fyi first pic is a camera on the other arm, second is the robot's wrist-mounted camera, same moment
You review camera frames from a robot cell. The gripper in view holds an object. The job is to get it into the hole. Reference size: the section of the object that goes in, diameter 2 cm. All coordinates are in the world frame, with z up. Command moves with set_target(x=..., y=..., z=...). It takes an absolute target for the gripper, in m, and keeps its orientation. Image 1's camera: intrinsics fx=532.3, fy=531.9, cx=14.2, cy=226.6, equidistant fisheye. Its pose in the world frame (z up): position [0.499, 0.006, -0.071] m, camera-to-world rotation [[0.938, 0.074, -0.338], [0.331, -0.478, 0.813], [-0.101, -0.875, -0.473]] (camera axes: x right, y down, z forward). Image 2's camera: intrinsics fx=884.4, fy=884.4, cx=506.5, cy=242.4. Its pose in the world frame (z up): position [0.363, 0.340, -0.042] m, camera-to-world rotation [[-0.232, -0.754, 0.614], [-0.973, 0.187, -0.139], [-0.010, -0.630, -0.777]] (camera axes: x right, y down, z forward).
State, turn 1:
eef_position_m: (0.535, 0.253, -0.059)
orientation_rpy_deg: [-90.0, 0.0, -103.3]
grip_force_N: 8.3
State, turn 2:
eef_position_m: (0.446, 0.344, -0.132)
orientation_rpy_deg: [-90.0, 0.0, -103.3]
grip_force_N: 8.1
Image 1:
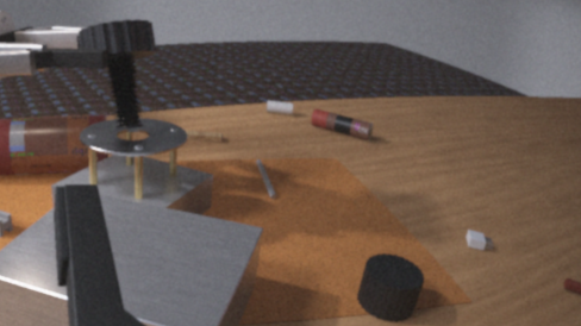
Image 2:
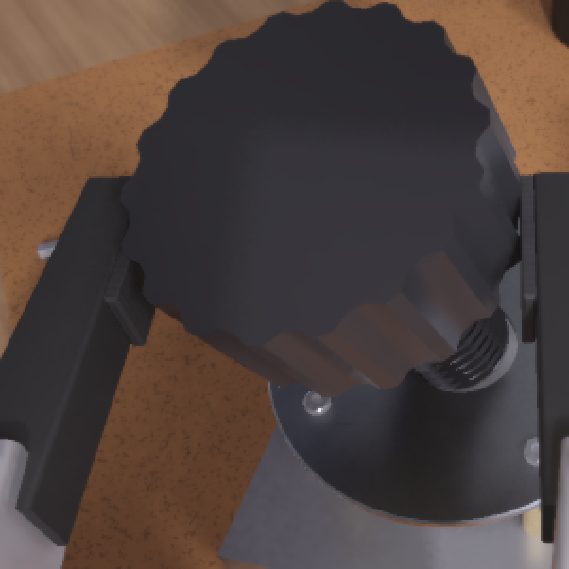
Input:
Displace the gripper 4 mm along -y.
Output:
set_target(x=0.446, y=0.340, z=-0.132)
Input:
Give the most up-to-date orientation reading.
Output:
[-90.0, 0.0, -103.3]
